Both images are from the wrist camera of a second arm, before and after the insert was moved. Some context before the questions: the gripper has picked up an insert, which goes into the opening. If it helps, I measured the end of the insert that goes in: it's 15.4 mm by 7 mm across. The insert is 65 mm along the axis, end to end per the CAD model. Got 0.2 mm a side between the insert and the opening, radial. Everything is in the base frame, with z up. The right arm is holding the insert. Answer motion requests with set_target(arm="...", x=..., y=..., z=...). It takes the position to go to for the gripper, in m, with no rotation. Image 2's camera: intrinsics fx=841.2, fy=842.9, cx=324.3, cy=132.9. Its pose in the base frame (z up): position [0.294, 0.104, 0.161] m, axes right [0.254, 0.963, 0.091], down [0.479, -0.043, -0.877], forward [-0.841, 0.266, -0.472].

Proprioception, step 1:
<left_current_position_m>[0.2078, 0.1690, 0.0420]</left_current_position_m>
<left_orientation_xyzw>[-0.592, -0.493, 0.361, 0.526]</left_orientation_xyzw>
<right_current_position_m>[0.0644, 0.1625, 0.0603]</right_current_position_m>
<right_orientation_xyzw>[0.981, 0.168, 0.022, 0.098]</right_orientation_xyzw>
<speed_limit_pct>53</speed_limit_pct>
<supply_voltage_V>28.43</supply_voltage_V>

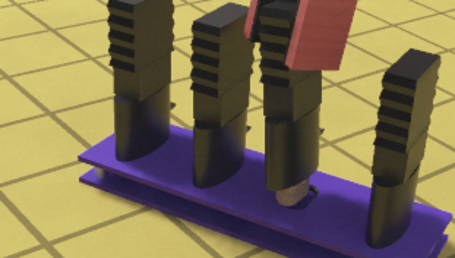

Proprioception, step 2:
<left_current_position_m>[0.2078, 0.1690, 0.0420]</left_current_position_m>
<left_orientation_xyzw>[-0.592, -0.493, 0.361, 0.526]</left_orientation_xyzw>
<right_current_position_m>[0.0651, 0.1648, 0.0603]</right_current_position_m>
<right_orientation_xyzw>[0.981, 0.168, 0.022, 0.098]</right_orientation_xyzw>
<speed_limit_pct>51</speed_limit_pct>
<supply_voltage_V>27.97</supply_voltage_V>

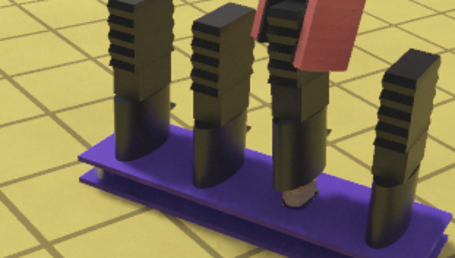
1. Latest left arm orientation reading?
[-0.592, -0.493, 0.361, 0.526]
